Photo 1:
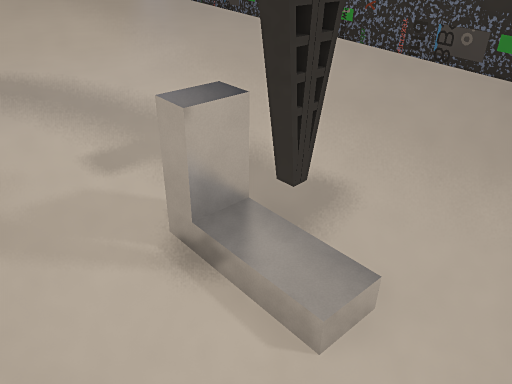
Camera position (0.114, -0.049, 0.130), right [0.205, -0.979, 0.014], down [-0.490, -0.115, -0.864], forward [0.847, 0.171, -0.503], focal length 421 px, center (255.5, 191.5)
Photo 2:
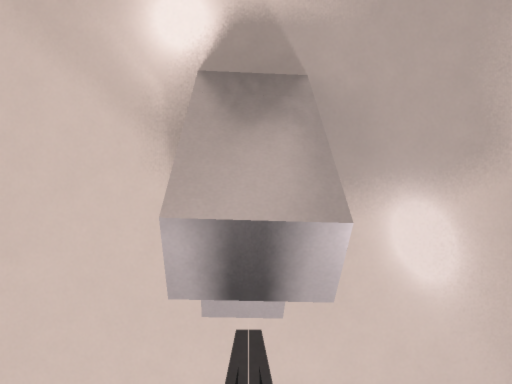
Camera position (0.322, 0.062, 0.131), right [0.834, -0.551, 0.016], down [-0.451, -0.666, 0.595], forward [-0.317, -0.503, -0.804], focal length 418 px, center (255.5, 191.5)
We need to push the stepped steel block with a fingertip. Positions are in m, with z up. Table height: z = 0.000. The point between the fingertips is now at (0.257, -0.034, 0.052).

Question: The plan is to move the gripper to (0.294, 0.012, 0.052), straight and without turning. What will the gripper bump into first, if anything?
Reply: The stepped steel block
